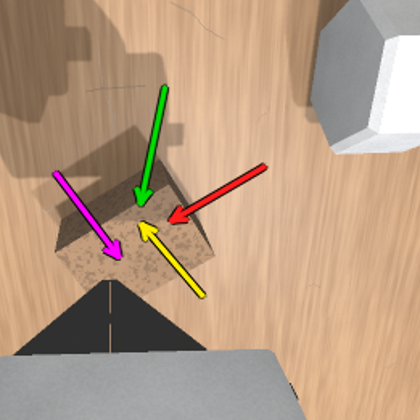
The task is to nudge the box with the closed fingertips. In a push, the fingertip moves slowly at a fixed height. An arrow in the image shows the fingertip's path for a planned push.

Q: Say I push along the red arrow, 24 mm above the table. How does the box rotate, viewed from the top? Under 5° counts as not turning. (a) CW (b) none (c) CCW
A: b
